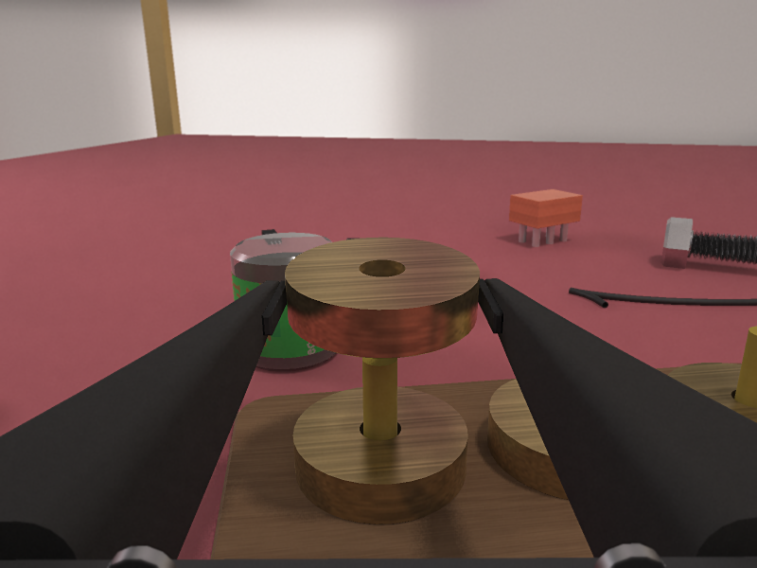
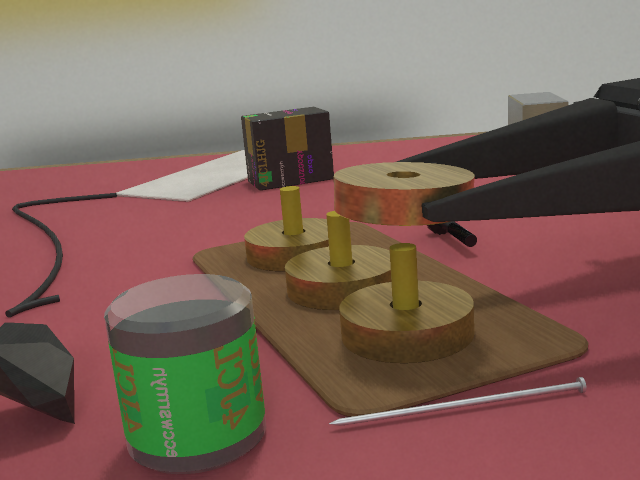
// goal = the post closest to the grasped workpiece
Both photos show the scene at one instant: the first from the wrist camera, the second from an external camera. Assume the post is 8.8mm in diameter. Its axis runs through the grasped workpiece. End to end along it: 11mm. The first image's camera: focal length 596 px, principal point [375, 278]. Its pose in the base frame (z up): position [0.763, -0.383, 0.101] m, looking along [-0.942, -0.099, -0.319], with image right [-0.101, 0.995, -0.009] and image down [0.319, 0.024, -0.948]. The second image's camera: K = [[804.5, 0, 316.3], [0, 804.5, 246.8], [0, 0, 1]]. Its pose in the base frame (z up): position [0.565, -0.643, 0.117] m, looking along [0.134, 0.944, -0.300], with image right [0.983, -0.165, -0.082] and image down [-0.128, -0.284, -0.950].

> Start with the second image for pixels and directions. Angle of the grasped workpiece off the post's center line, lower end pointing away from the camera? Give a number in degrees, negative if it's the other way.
-2

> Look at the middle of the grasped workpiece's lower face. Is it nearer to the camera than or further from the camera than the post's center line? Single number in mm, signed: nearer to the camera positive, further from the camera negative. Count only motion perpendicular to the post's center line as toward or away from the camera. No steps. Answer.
-1.0

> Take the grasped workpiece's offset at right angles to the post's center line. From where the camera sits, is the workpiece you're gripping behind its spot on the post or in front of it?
Behind

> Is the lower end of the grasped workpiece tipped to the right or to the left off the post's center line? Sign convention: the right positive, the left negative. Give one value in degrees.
-4

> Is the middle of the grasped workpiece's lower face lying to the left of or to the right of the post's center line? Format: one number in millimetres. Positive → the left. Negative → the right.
-0.8

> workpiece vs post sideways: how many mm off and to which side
0.8 mm, right
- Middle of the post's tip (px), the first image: [379, 358]
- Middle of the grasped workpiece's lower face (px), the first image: [382, 311]
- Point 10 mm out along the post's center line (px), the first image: [379, 321]
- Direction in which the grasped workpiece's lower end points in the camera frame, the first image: [0.00, 0.92, 0.38]
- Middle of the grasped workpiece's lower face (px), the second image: [403, 208]
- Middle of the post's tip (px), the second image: [402, 247]
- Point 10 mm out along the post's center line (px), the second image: [401, 218]
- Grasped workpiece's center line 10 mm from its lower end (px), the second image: [403, 178]
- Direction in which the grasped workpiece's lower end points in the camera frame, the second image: [0.02, 0.96, 0.28]
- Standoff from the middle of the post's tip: 12.9 mm
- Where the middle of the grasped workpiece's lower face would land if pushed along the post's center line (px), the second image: [405, 245]
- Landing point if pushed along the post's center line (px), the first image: [382, 359]

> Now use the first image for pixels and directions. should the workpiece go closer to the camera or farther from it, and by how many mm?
farther from the camera, 1.0 mm

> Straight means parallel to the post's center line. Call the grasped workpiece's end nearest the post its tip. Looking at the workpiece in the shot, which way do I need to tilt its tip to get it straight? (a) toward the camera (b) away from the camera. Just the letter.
a
